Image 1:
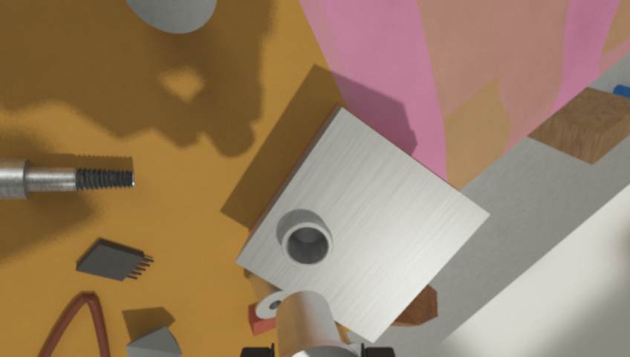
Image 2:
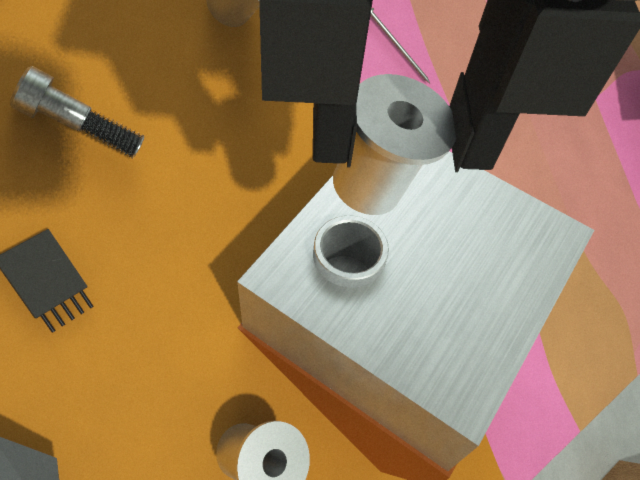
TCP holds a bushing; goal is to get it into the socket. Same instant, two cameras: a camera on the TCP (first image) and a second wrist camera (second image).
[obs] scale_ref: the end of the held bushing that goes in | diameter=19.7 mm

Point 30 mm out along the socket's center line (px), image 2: (362, 192)
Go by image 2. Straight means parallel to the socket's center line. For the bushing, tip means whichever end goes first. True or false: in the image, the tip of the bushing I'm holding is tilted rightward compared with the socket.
False
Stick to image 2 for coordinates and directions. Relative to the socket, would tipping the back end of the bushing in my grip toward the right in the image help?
No
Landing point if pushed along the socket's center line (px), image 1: (306, 256)
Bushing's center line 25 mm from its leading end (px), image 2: (400, 124)
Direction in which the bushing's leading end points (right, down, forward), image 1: [-0.20, -0.27, 0.94]
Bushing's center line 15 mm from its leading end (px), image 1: (310, 347)
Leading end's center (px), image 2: (367, 185)
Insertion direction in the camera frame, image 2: [-0.06, 0.53, 0.85]
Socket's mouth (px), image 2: (351, 245)
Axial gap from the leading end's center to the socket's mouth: 40.7 mm
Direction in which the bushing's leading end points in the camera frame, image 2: [-0.26, 0.51, 0.82]
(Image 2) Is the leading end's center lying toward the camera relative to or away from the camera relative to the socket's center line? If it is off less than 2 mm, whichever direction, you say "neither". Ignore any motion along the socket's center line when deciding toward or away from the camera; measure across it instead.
Toward
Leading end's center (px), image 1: (302, 314)
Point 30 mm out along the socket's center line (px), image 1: (304, 283)
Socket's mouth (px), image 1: (307, 246)
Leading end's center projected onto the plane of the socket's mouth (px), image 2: (351, 259)
